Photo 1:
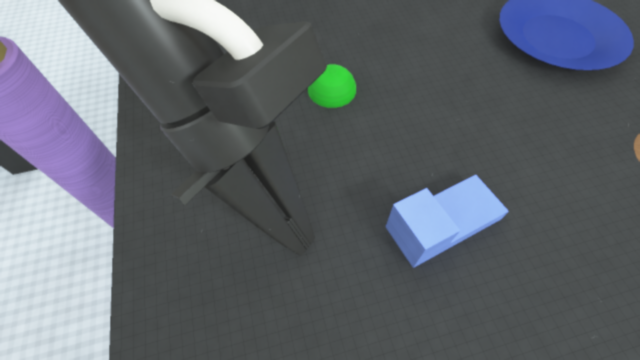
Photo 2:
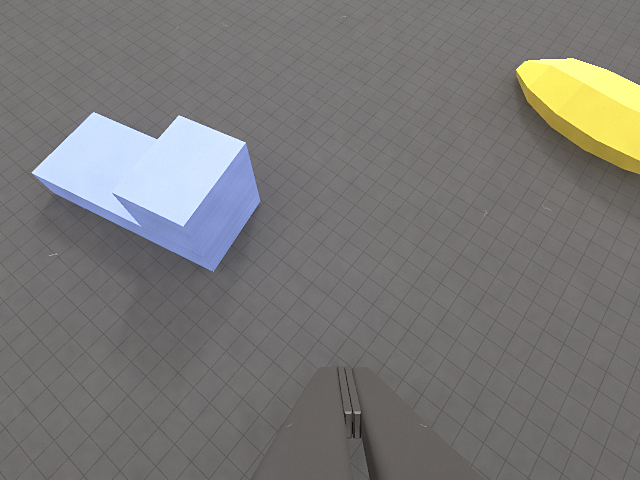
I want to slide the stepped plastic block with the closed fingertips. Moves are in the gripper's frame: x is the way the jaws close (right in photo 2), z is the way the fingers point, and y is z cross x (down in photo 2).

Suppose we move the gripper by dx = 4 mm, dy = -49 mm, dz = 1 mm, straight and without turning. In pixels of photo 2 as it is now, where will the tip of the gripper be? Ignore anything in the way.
[354, 242]

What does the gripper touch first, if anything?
Nothing

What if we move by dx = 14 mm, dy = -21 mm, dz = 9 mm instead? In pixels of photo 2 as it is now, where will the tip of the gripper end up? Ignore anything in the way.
[378, 313]
